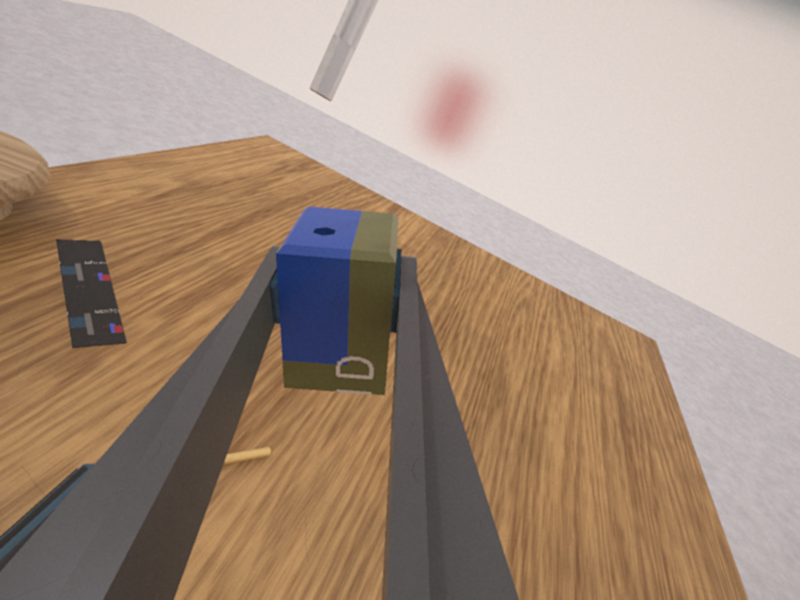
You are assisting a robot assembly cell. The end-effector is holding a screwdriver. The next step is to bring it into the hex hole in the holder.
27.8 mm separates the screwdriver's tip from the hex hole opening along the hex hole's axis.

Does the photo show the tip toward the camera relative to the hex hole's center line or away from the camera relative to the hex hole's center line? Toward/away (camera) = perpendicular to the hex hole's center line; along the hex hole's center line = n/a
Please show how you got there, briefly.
Tip at (320, 95), hex hole at (324, 231)
Gap along the axis ≈ 27.8 mm
Pushed straight in, it lands at (321, 235)
Its miss has a component of 4.0 px toward the camera
Scale that way ≈ 1.66 px/mm
Offset = 4.0 / 1.66 = 2.4 mm
Answer: toward
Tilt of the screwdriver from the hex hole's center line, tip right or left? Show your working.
Tip at (320, 95)
10 mm back along its center line: (344, 42)
If it were straight, that would be at (319, 33)
The difference has a component of 24.7 px right
At about 5.67 px/mm, that's 24.7 / 5.67 = 4.4 mm
Its rear end leans asin(4.4 / 10) = 26° that way, so its tip points left
Answer: left
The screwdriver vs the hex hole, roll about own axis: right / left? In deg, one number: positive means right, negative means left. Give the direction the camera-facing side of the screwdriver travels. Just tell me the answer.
-15
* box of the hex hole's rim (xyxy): [313, 227, 335, 235]
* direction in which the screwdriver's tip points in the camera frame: [-0.49, 0.82, 0.30]
